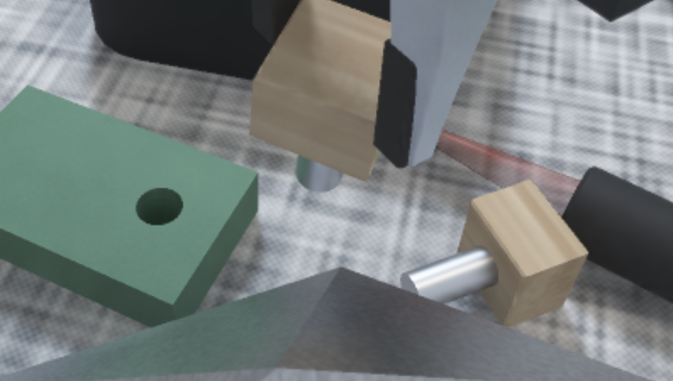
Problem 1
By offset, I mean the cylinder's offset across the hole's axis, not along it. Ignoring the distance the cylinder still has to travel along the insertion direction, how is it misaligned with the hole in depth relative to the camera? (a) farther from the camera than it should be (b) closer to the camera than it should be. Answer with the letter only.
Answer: b
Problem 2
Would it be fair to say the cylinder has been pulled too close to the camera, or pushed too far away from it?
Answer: pulled
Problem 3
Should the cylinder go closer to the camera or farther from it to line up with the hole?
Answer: Farther
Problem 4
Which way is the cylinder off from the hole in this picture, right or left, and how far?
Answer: Right, 30.5 mm
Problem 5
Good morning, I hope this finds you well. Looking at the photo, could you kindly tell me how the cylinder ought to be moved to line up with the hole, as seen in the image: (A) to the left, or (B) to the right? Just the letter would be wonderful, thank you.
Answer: A
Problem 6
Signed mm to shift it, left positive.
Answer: 30.5 mm
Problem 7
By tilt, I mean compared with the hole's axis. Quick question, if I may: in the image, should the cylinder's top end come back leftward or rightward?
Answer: It should come back 2.6° leftward.
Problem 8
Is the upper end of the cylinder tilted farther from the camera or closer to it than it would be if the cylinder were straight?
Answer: closer
